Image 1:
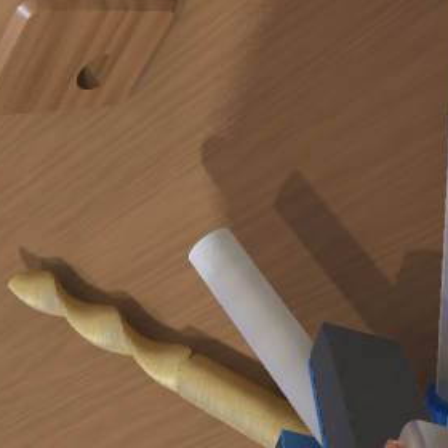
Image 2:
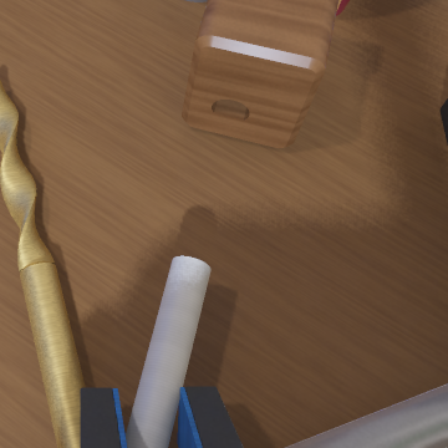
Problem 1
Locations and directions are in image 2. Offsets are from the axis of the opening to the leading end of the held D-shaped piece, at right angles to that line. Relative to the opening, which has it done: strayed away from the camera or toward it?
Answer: toward
